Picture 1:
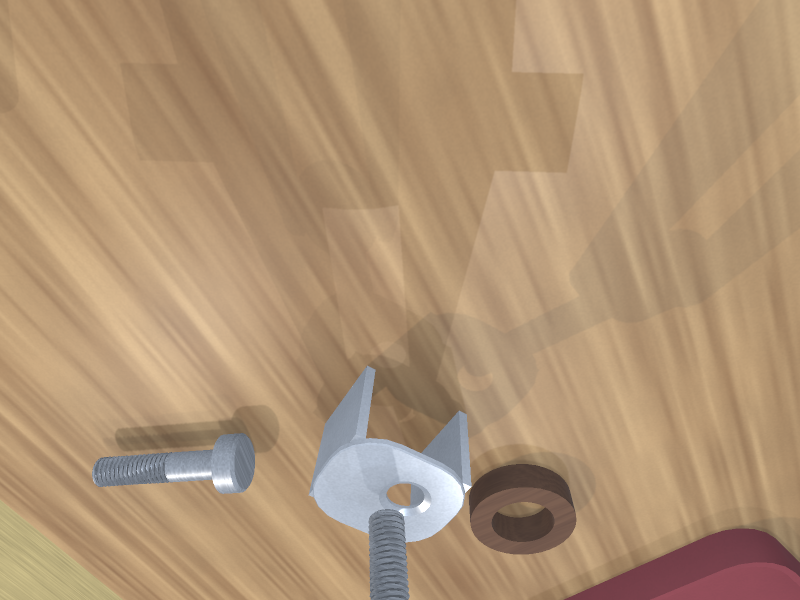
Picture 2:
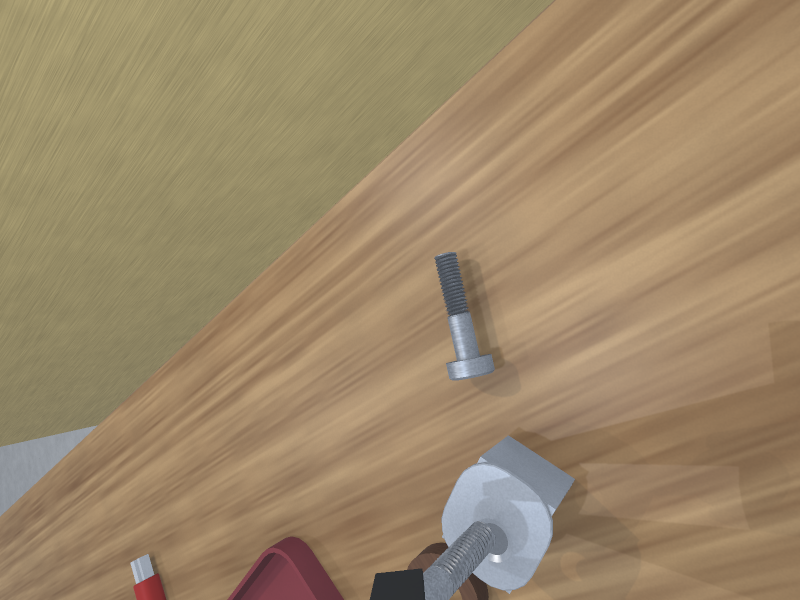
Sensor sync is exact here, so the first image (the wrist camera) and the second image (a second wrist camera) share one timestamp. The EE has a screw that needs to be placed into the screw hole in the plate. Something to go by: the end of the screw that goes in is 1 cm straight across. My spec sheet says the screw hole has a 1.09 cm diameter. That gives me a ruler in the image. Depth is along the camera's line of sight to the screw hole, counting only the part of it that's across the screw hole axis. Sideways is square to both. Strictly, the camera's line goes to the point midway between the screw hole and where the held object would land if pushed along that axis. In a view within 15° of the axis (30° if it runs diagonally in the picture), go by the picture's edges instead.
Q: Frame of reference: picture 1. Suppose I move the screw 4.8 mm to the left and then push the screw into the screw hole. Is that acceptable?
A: Not yet. That move goes the wrong way. Tilt the screw's back end 7 degrees to the left and 7 degrees toward the viewer, pivoting on its tip. Move the screw 4.8 mm to the right. Then slide it straight in.
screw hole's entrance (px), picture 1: (405, 499)
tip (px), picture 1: (386, 518)
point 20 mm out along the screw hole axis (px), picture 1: (401, 564)
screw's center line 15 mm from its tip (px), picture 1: (388, 573)
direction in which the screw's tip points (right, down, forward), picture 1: [-0.06, -0.63, 0.78]
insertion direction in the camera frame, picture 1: [0.05, -0.53, 0.85]
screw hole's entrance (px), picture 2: (492, 540)
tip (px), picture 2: (483, 534)
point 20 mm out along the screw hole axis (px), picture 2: (468, 569)
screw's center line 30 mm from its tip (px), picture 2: (432, 589)
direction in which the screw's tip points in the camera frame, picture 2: [0.62, -0.12, 0.78]
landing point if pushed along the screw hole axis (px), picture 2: (491, 526)
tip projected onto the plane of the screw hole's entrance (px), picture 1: (388, 498)

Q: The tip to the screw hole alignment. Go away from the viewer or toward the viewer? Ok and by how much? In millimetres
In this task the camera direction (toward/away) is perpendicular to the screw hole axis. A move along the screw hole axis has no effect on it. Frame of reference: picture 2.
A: away, 3.7 mm

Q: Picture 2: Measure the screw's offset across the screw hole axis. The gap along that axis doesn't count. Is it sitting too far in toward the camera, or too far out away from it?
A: Too far in toward the camera

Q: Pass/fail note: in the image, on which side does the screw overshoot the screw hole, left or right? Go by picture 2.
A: Left

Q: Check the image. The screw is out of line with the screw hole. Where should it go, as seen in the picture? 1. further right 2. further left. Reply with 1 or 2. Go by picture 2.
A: 1
